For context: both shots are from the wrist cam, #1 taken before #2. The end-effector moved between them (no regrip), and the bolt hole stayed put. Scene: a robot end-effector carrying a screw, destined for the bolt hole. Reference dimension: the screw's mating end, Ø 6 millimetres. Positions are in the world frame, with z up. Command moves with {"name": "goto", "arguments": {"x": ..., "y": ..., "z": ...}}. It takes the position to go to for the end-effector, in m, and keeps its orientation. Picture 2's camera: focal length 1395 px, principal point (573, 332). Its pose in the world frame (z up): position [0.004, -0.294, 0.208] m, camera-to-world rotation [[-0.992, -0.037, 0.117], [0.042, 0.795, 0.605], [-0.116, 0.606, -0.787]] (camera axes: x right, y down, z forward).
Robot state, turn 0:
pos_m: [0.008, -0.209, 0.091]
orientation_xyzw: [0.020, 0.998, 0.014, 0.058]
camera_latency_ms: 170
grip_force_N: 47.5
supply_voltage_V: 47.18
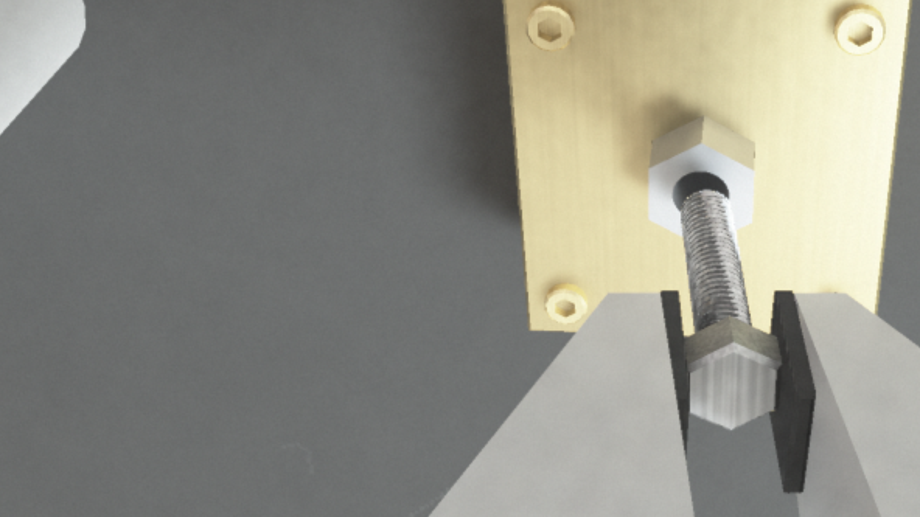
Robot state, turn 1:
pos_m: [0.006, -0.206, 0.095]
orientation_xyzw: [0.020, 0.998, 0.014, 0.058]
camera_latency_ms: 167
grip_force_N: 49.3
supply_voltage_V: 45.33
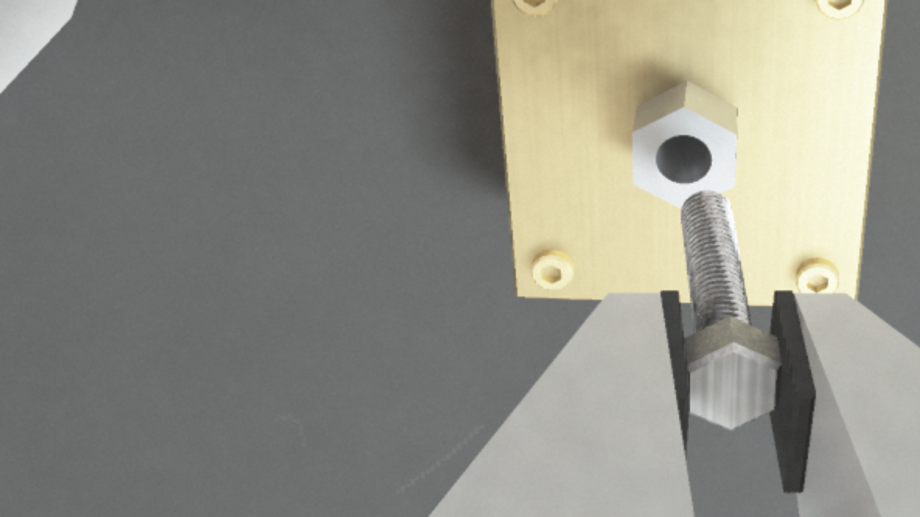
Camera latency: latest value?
167 ms
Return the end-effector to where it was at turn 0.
{"name": "goto", "arguments": {"x": 0.008, "y": -0.209, "z": 0.091}}
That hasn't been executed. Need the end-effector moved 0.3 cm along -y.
{"name": "goto", "arguments": {"x": 0.006, "y": -0.209, "z": 0.095}}
